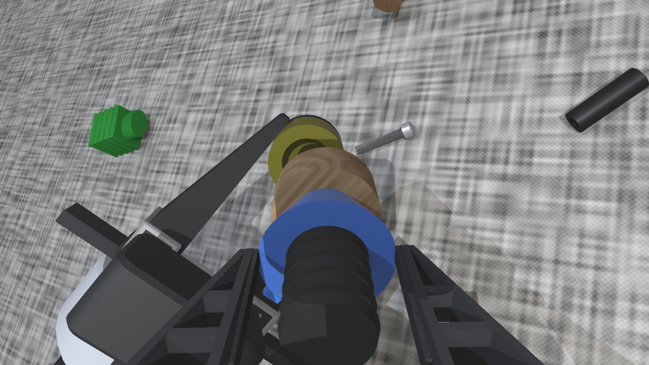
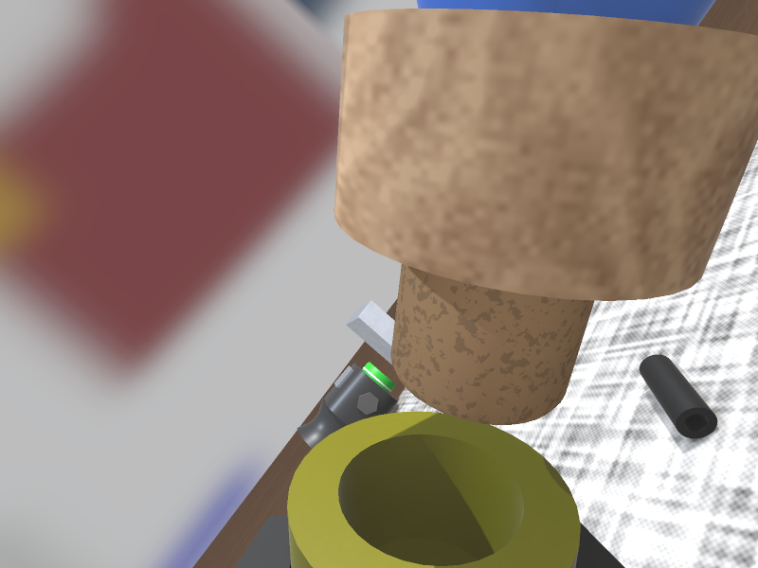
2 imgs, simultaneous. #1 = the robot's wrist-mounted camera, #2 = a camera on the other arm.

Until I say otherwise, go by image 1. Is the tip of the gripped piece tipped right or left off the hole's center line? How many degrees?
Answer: 0.9° right

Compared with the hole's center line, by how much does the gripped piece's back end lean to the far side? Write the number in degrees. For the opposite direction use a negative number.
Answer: 8.6

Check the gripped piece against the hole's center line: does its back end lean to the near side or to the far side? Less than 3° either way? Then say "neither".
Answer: far side

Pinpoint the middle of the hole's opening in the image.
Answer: (307, 163)

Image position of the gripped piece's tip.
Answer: (325, 171)

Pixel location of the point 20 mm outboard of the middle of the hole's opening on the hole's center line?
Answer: (306, 179)

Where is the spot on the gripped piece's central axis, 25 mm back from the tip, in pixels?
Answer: (326, 207)

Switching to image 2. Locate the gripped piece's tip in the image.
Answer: (474, 369)

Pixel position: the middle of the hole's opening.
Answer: (429, 488)

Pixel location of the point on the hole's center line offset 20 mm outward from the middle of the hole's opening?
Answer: (437, 306)

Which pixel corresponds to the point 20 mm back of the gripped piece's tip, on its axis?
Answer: (514, 179)

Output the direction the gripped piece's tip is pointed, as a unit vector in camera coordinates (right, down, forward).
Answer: [-0.09, 0.90, 0.42]

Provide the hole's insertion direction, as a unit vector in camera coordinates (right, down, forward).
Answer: [0.00, 0.95, 0.30]

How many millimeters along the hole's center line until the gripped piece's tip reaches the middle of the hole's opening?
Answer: 11.4 mm

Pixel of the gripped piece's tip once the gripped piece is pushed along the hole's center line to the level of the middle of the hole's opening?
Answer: (468, 461)

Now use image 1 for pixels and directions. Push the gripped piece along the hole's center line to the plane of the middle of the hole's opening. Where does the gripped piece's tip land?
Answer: (324, 163)
